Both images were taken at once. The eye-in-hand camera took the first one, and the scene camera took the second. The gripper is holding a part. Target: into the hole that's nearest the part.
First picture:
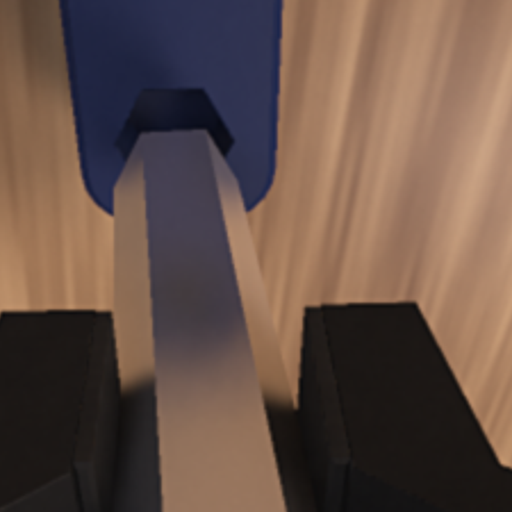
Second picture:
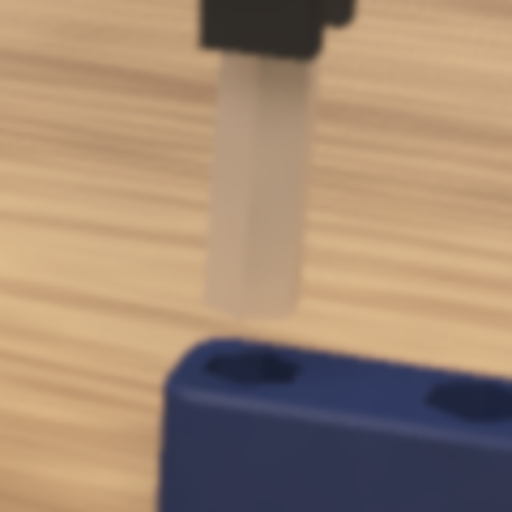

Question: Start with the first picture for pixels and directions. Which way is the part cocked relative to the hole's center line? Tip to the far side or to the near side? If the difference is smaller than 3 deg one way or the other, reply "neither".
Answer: neither
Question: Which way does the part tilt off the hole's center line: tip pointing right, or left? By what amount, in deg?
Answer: 3 deg left
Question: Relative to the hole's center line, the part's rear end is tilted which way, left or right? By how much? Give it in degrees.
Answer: 3 deg right
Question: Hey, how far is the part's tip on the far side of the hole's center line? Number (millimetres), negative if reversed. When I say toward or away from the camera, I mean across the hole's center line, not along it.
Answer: 1
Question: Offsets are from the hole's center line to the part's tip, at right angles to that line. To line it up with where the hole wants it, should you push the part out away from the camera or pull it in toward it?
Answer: Pull in
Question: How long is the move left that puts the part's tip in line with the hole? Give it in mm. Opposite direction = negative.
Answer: 0
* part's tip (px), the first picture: (175, 184)
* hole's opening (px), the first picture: (174, 142)
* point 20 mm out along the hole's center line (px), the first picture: (174, 201)
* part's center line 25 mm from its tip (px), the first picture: (186, 270)
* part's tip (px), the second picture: (251, 302)
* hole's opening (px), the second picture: (252, 367)
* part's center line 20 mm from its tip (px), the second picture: (259, 197)
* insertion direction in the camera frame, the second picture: [-0.07, 0.94, 0.33]
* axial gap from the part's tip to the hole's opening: 12 mm
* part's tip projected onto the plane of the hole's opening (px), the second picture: (246, 366)
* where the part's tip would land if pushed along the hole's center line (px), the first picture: (175, 149)
